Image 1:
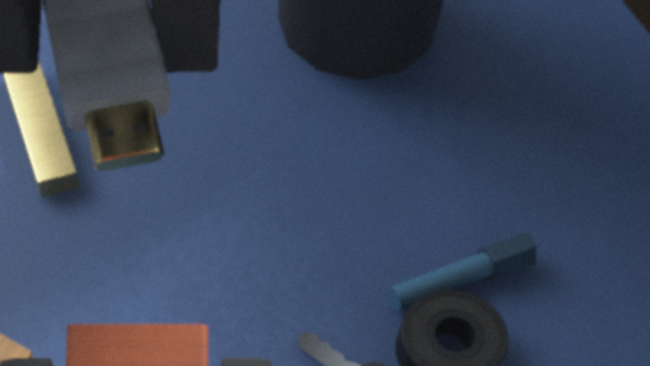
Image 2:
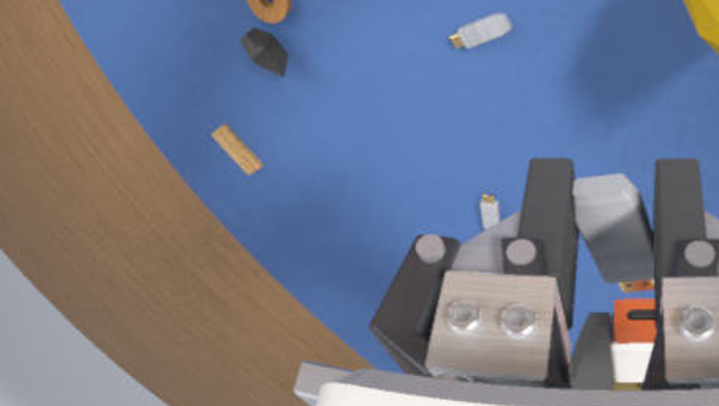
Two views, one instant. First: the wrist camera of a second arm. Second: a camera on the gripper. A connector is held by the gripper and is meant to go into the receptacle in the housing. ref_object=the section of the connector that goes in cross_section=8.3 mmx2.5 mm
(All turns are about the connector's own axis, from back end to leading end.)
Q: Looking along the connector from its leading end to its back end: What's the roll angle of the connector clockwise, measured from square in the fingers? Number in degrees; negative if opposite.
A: 0
